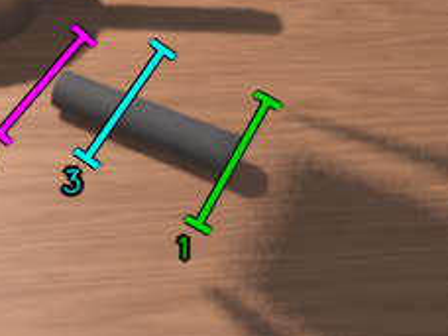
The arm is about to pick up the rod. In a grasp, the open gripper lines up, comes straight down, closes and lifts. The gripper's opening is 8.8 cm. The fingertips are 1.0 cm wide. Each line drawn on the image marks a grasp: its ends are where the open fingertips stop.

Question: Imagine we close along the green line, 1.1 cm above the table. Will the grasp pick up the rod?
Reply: Yes
